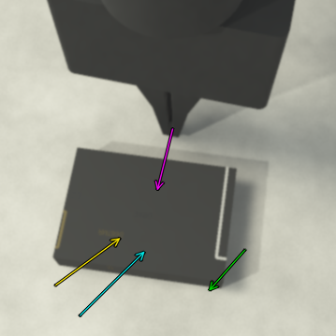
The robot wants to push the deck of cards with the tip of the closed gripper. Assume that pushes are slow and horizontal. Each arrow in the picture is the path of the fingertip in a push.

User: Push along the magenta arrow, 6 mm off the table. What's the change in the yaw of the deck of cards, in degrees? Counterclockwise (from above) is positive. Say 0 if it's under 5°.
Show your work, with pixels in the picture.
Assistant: The push goes from (172, 128) to (157, 189).
In the picture, it goes mostly down.
The center of mass is at (147, 216).
The push's line passes through the center of mass.
Pushing down, through the center of mass, slides it with almost no turn.
Answer: 0
